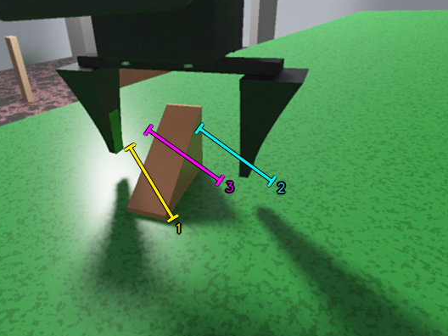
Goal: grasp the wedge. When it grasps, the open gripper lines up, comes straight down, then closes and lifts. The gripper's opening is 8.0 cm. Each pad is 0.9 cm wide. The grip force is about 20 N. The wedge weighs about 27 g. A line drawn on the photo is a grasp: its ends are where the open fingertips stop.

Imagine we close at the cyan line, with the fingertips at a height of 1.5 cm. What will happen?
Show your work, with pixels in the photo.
Open fingertips: (199, 128) and (272, 181)
Way in: clear.
Between the pads: nothing. They close 0.6 cm to the side of it.
Answer: The fingers miss it, and close on air.
